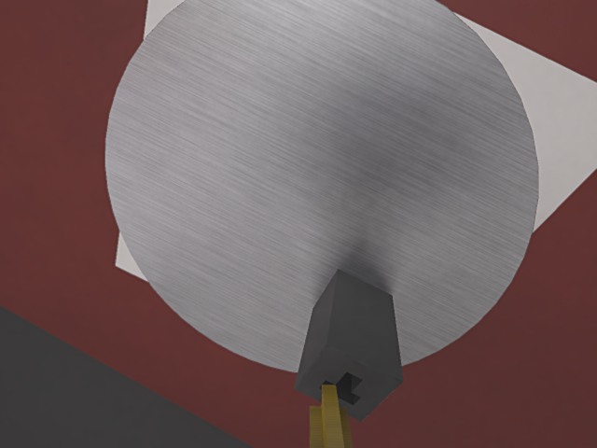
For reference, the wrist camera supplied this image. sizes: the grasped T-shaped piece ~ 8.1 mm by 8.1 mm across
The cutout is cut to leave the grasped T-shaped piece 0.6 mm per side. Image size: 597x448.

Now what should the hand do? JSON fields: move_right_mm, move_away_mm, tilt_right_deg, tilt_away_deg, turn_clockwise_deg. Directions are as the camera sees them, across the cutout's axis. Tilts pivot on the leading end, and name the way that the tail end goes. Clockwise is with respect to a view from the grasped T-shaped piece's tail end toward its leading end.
{"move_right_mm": 3.4, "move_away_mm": -0.9, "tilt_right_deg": -10, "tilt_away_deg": 15, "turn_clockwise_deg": 24}
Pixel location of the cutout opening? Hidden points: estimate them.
(345, 386)
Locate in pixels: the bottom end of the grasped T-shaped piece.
(328, 400)
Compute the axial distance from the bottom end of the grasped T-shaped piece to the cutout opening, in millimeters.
3 mm
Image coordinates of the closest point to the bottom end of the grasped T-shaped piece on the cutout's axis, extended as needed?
(344, 401)
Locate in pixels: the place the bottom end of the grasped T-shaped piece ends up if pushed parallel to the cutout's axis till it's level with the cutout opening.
(329, 386)
